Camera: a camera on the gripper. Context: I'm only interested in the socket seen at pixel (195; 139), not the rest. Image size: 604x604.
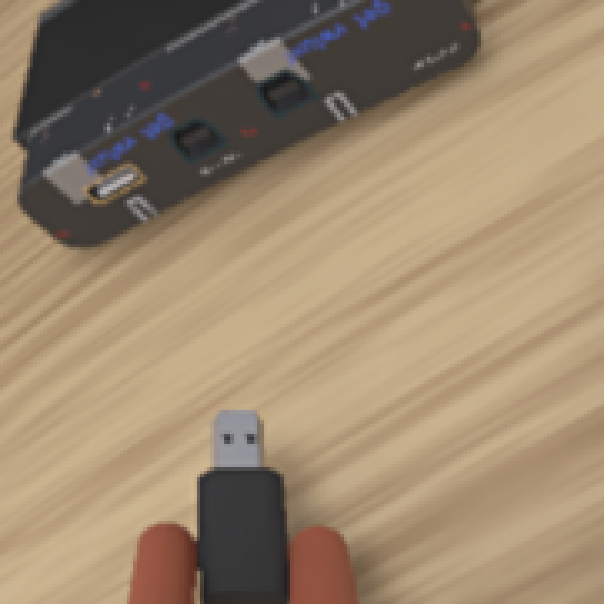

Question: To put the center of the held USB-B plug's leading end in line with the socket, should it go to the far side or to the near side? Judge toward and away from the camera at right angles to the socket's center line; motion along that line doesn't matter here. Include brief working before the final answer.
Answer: Tip at (236, 424), socket at (195, 139)
Gap along the axis ≈ 81.6 mm
Pushed straight in, it lands at (240, 104)
Its miss has a component of 35.8 px to the near side
Scale that way ≈ 3.76 px/mm
Offset = 35.8 / 3.76 = 9.5 mm
Answer: far side

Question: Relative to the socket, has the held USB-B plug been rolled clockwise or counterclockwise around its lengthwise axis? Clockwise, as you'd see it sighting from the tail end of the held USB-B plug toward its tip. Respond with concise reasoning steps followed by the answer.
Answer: Across its tip, its midline runs from (211, 425) to (262, 424)
Matched to the socket, that would run from (216, 434) to (258, 415)
So it's rolled about 36° clockwise
Answer: clockwise

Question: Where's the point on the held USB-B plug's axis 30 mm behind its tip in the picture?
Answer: (244, 589)

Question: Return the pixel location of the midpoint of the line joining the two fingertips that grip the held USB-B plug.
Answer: (242, 560)

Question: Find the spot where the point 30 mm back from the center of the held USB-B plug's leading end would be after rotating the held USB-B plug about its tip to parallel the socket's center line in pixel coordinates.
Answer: (234, 592)
